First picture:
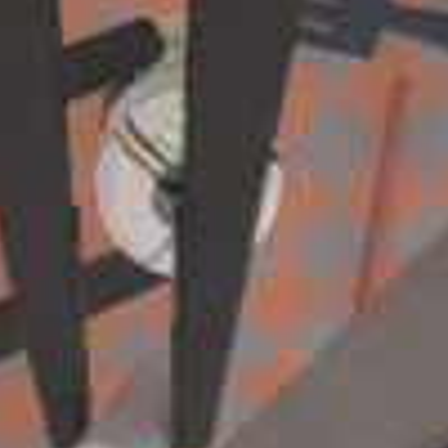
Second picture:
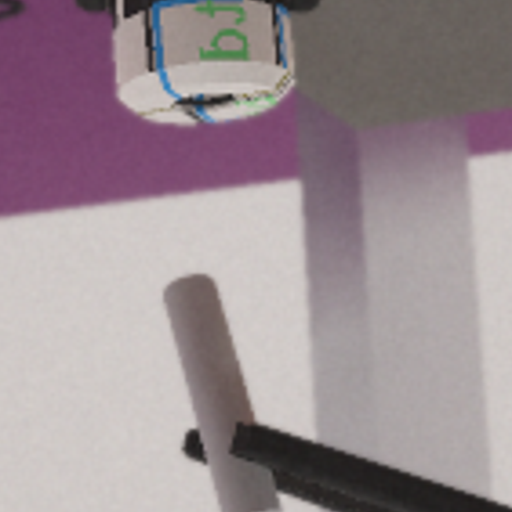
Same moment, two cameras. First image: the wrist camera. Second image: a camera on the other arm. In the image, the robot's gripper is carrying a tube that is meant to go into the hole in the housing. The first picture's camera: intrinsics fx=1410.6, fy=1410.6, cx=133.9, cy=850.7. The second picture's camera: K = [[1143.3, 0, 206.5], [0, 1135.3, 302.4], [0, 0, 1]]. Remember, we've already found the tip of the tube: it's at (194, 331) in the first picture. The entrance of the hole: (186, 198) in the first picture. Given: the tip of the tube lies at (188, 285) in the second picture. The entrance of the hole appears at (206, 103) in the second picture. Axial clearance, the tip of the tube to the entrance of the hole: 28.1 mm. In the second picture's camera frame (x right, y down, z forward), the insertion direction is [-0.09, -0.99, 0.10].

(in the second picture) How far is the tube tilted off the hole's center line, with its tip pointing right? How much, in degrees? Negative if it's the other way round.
-10

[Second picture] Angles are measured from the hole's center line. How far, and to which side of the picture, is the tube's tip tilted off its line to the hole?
10° to the left

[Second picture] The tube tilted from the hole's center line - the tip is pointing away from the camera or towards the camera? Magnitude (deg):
away, 17 degrees

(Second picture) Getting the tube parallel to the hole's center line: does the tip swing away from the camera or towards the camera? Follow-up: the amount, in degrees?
towards, 17 degrees

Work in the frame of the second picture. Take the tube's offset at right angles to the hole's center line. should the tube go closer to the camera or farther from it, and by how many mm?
farther from the camera, 2.4 mm

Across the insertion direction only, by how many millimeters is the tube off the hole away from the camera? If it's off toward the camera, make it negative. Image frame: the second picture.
-2.4 mm

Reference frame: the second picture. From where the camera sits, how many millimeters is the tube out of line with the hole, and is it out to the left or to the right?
5.2 mm, to the left

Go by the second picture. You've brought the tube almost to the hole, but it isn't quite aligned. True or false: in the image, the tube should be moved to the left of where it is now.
False
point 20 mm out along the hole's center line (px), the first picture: (190, 263)
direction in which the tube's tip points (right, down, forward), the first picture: [0.34, -0.70, 0.62]
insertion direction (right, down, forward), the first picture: [0.00, -0.75, 0.66]
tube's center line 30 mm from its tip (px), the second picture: (241, 476)
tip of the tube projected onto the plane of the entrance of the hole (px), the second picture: (172, 102)
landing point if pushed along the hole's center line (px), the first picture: (189, 236)
